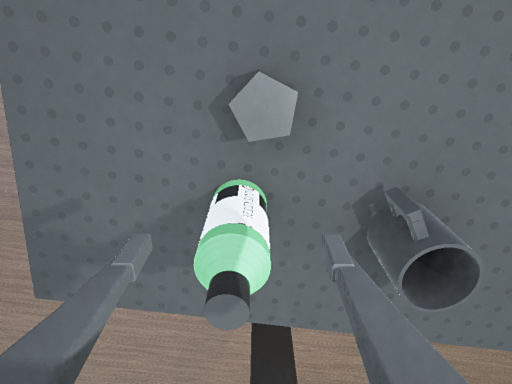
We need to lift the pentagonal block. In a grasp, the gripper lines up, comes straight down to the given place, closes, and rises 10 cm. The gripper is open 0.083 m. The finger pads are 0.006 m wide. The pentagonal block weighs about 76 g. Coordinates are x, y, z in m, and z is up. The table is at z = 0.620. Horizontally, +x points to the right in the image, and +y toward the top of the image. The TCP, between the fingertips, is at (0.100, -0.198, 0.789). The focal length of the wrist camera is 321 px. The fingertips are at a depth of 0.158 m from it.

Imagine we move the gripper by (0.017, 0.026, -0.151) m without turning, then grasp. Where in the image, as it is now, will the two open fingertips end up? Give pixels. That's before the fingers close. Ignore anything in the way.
(218, 127) and (311, 127)

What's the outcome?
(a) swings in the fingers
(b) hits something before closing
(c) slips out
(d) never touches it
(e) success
e

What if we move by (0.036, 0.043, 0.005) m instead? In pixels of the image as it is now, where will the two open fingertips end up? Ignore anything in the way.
(220, 159) and (415, 160)

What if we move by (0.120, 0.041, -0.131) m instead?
(341, 113) and (443, 114)
